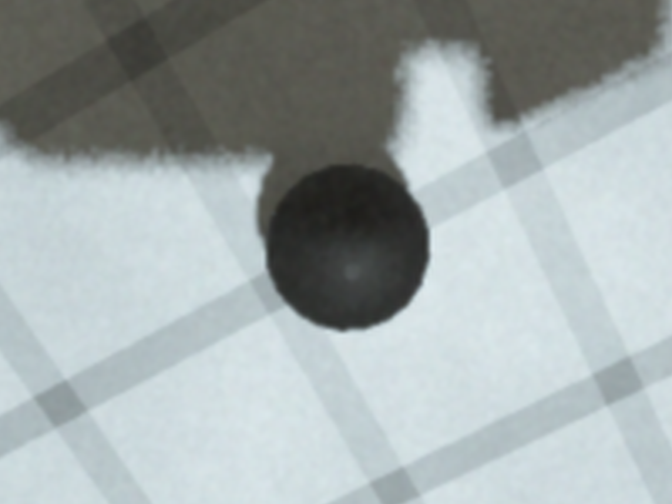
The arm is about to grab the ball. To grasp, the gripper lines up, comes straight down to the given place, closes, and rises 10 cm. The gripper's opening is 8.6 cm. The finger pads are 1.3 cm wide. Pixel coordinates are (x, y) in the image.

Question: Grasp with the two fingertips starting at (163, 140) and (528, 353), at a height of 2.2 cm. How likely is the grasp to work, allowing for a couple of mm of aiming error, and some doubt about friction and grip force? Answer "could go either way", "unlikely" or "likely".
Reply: could go either way
